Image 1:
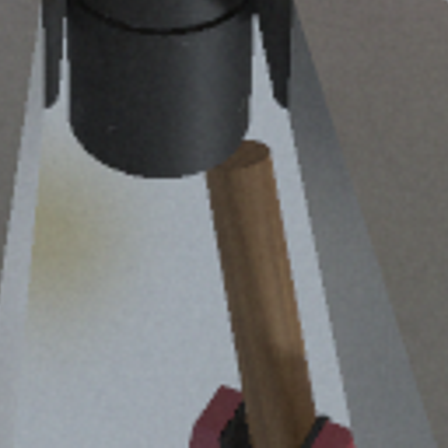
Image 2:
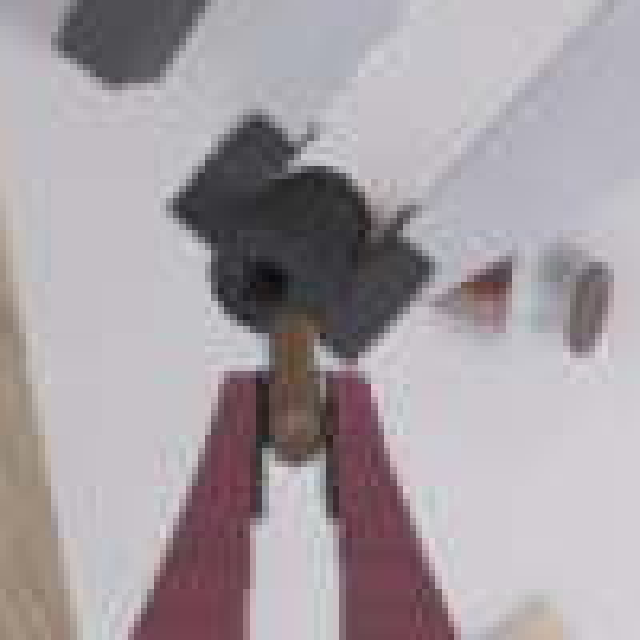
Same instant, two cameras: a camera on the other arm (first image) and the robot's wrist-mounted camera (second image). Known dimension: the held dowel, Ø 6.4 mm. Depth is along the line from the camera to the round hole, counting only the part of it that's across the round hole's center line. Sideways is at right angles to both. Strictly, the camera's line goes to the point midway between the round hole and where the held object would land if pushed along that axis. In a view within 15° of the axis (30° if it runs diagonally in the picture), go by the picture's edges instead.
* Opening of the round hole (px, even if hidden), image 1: (158, 109)
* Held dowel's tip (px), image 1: (236, 154)
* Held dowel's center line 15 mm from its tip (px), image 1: (264, 317)
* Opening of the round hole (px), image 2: (264, 283)
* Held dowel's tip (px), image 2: (291, 337)
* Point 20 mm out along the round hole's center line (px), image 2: (208, 351)
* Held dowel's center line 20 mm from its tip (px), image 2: (293, 389)
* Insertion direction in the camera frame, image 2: [0.36, -0.48, 0.80]
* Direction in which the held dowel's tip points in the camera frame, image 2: [0.01, -0.34, 0.94]
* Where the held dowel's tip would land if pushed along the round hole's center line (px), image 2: (304, 319)
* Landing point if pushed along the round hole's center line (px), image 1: (238, 108)
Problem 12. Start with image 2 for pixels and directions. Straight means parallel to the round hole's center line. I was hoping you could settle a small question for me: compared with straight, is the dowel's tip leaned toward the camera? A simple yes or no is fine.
No
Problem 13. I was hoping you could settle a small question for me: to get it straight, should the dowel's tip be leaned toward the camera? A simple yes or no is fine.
Yes
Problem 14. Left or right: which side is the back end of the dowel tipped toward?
Right
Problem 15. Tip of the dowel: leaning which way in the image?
Left
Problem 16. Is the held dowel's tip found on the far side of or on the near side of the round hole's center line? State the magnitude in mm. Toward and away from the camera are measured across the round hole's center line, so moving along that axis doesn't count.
Far side, 0.6 mm
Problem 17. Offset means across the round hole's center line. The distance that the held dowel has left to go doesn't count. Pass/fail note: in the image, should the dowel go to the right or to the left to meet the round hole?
To the left
